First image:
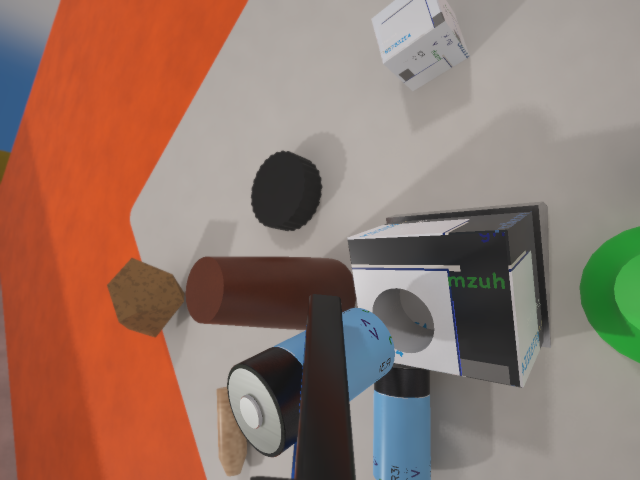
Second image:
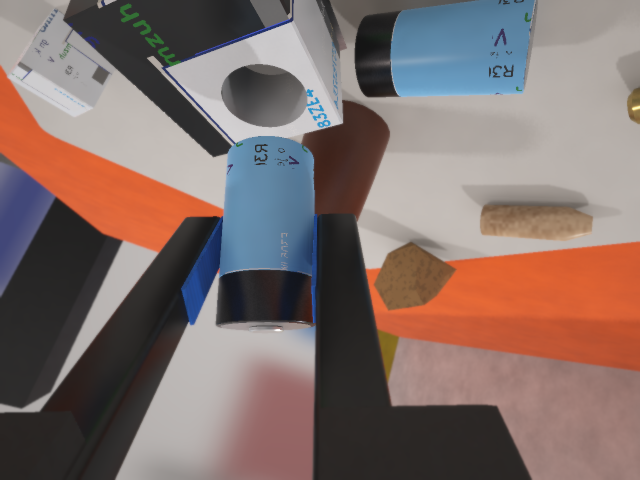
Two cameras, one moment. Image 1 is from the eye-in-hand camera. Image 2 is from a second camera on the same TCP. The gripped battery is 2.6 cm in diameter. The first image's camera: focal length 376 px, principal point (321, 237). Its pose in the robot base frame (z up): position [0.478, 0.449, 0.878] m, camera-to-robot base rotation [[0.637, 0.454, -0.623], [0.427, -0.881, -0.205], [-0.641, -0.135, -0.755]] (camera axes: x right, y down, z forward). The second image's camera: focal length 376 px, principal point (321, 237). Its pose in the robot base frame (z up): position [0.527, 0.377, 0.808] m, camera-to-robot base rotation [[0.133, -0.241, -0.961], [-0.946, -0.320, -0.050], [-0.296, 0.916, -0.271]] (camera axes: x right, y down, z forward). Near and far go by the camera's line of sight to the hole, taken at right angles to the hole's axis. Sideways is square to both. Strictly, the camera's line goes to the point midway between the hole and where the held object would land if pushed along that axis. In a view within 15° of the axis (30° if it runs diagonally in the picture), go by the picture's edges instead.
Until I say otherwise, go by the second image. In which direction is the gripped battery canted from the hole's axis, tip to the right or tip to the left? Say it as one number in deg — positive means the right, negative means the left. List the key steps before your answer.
Tip at (271, 159)
50 mm back along its center line: (266, 326)
If it were straight, that would be at (263, 324)
The difference has a component of 3.1 px to the right
At about 3.92 px/mm, that's 3.1 / 3.92 = 0.8 mm
Its back end leans asin(0.8 / 50) = 1° that way, so its tip points to the left
Answer: -1
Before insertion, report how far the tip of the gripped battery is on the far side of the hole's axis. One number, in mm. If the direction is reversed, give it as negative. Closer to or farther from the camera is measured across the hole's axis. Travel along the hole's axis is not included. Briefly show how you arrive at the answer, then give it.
The second image: tip at (271, 159), hole at (264, 98)
The first image: tip at (365, 341), hole at (401, 320)
Let g be the gap along the axis, d the offset away from the second image's camera, and s the offset to the right in the second image
s ≈ 2.9 mm
In the second image it looks 17.1 mm out along the axis: 0.73 g + 0.69 d - 0.01 s = 17.1
In the first image it looks -2.2 mm across the axis (down is positive): -0.93 d + 0.38 s = -2.2
Solving: g = 20.1 mm, d = 3.6 mm
Answer: +3.6
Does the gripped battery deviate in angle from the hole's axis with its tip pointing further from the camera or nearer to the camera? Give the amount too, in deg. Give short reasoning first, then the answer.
Tip at (271, 159)
50 mm back along its center line: (266, 326)
If it were straight, that would be at (263, 324)
The difference has a component of 3.0 px further from the camera
At about 0.72 px/mm, that's 3.0 / 0.72 = 4.2 mm
Its back end leans asin(4.2 / 50) = 5° that way, so its tip points nearer to the camera
Answer: nearer, 5°
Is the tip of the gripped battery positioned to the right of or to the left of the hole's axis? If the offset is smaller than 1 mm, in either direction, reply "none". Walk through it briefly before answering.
Tip at (271, 159), hole at (264, 98)
Gap along the axis ≈ 20.1 mm
Pushed straight in, it lands at (273, 107)
Its miss has a component of 9.1 px to the right
Scale that way ≈ 3.15 px/mm
Offset = 9.1 / 3.15 = 2.9 mm
Answer: right
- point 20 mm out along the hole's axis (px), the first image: (375, 341)
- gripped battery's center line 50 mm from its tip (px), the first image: (252, 410)
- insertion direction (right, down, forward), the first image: [0.62, -0.20, 0.76]
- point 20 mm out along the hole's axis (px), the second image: (261, 151)
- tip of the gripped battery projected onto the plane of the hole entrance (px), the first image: (391, 321)
